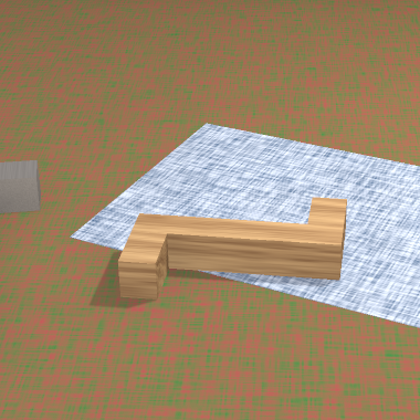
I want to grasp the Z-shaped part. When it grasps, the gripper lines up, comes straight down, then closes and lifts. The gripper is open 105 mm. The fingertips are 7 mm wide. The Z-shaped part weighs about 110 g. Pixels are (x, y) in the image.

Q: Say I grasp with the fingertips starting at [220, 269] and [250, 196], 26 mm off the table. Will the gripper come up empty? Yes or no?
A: No
